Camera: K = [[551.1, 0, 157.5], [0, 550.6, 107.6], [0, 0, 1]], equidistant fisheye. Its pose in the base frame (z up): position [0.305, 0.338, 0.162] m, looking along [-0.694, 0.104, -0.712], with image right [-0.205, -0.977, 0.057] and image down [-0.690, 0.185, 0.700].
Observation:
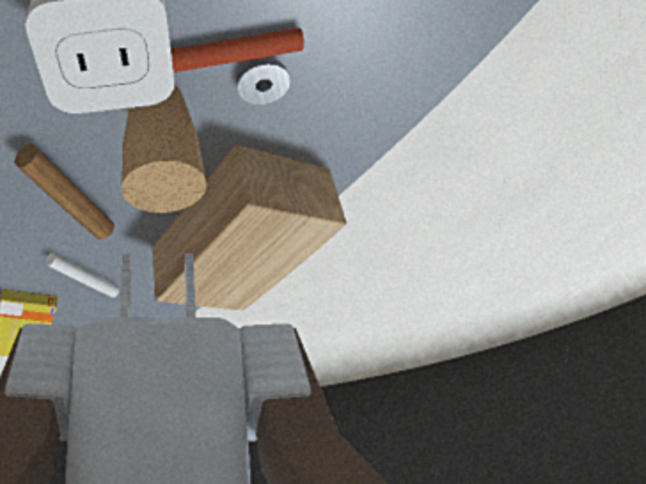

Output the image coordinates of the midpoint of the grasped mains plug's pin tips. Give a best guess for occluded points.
(157, 260)

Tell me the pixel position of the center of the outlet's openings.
(102, 59)

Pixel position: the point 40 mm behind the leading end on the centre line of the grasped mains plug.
(157, 453)

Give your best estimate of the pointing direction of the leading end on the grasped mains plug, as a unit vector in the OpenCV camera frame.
[0.00, -0.70, 0.72]

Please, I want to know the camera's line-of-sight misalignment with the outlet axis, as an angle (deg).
39°

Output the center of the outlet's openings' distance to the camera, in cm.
16.3 cm

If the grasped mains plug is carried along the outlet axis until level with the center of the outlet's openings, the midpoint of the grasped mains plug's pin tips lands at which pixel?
(144, 48)

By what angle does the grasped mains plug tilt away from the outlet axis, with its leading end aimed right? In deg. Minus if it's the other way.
3

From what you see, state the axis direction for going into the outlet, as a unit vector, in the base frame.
[0.00, 0.00, -1.00]

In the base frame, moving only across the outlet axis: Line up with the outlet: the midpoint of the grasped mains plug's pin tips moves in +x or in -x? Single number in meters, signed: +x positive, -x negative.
-0.0010

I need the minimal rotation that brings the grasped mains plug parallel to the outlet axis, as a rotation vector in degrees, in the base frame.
[3, -1, 0]

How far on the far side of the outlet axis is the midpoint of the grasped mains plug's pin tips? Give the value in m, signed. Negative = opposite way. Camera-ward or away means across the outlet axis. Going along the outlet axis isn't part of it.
-0.0039

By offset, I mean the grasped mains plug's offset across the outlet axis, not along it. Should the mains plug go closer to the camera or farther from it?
Farther

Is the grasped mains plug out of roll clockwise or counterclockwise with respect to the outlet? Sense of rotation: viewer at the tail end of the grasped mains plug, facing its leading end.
Clockwise

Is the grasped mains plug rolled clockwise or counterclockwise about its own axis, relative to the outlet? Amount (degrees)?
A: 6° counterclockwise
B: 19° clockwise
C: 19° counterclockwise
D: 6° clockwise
D

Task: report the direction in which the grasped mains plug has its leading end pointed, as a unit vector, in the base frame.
[-0.02, -0.05, -1.00]

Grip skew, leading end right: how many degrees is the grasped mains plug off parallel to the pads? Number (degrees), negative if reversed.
0

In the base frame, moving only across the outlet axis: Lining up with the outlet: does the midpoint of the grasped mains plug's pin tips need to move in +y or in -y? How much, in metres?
+y, 0.0128 m

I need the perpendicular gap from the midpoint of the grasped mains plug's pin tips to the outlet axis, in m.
0.0128 m
